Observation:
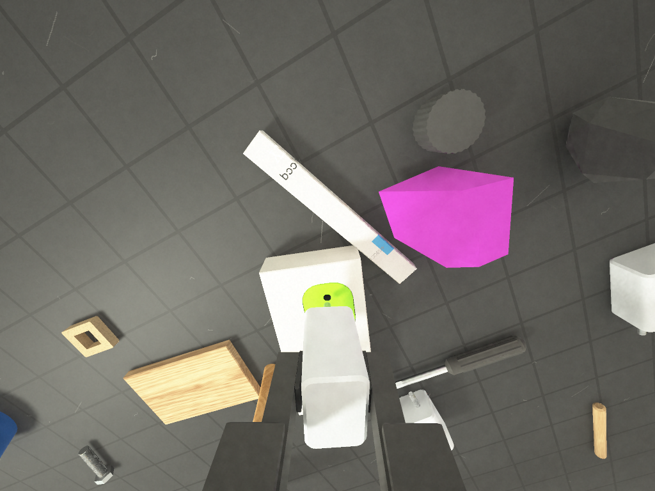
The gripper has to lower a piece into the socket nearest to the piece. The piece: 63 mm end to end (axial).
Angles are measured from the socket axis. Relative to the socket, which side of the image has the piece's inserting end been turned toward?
Left
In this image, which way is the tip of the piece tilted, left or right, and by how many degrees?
Left, 2.1 degrees
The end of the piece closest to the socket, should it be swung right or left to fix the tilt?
It should be swung right.
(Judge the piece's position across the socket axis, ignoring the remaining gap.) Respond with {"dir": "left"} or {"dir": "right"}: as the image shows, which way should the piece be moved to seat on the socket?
{"dir": "right"}
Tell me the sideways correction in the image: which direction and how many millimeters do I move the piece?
Right, 1.4 mm
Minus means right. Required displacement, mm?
-1.4 mm
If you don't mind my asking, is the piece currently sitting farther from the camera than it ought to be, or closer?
farther
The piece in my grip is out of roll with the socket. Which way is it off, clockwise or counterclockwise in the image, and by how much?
Clockwise, by 7.7°.
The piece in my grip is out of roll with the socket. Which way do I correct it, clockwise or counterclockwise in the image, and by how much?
Counterclockwise, by 7.7°.
